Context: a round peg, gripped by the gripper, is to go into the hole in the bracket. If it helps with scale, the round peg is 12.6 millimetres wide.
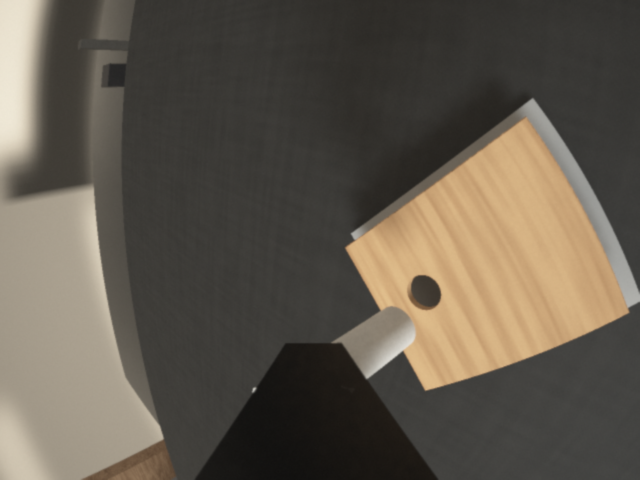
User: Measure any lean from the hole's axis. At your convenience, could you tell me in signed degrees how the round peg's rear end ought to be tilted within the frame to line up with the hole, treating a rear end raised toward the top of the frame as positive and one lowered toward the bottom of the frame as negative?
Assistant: +7°
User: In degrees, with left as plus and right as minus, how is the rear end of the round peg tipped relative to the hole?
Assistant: +10°
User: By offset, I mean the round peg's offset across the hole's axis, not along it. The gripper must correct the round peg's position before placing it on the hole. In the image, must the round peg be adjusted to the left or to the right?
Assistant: To the left
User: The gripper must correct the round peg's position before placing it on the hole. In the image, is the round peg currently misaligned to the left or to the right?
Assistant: To the right
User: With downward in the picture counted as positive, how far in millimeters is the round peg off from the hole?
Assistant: -2.1 mm
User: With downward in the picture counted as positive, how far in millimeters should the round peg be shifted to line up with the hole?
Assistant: +2.1 mm
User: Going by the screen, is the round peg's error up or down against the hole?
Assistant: The error is up on the screen.
